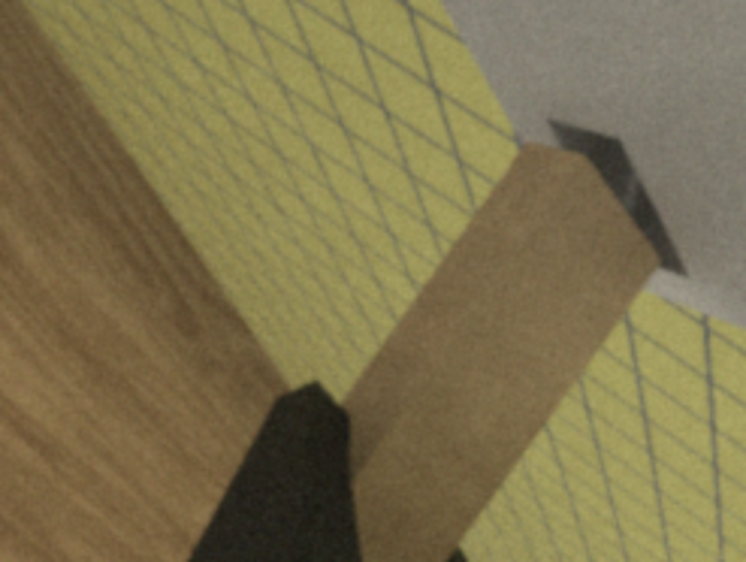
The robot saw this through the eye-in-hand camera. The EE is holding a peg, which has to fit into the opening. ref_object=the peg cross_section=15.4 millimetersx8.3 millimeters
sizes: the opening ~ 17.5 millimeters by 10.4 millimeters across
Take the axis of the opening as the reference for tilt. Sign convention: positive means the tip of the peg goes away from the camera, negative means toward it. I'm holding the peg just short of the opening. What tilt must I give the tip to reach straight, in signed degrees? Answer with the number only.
2.6
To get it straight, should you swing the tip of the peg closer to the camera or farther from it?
farther
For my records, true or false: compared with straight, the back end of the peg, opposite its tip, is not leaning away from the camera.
False
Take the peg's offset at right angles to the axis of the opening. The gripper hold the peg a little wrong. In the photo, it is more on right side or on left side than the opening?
Left side
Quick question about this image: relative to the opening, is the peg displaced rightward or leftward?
It's displaced leftward.
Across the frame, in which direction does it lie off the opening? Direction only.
left
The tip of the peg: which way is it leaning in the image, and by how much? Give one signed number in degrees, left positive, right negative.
6.7°
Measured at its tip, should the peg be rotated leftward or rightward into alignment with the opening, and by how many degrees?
Rightward, 6.7°
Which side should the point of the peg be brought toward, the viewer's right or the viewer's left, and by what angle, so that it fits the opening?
The viewer's right, 6.7°
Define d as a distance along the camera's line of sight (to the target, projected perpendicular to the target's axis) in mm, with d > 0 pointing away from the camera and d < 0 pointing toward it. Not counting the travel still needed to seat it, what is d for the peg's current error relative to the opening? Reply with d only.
1.4
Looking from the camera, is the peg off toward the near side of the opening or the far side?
Far side
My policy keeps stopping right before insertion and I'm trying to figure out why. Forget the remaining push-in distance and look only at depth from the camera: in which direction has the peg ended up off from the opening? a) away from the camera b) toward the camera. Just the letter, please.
a
